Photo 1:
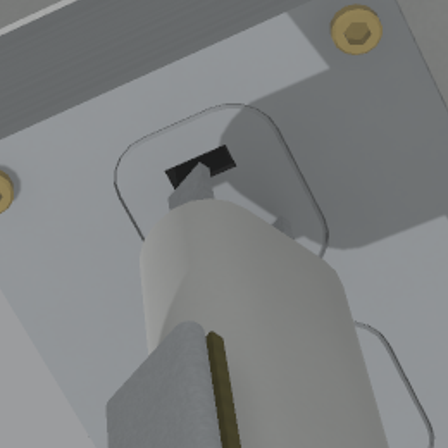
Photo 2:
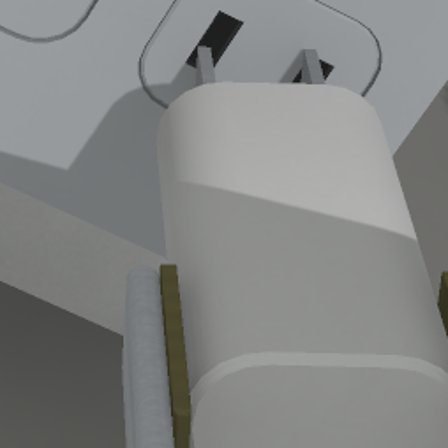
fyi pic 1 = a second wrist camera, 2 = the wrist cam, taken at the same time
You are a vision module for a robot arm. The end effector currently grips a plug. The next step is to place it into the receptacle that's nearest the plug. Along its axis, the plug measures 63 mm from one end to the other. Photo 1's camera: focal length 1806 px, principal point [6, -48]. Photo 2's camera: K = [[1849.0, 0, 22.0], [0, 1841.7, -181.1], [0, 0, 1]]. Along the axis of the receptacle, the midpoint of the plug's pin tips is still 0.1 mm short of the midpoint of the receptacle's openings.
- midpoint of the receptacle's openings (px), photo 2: [259, 64]
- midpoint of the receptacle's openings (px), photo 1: [222, 208]
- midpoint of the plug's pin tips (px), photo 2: [254, 69]
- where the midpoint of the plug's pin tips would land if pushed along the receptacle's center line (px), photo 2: [254, 68]
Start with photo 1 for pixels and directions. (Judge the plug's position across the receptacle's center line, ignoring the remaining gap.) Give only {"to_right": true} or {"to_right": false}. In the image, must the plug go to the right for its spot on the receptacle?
{"to_right": false}
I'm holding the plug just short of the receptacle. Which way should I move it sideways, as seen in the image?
Left.
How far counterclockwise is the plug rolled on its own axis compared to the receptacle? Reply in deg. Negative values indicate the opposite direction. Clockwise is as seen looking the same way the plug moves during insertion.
27
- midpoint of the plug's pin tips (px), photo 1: [228, 208]
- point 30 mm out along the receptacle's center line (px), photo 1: [248, 350]
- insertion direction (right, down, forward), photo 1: [0.02, -0.38, 0.92]
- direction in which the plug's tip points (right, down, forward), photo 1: [0.02, -0.38, 0.92]
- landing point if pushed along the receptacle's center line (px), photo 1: [228, 207]
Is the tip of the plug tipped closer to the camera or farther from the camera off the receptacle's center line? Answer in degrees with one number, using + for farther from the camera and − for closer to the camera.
0
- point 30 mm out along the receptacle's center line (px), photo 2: [289, 208]
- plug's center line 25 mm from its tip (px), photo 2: [278, 186]
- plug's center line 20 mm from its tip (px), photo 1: [246, 299]
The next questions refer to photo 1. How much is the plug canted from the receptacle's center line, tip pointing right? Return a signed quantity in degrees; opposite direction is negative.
0
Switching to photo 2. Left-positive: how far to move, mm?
-1 mm
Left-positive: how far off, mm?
1 mm
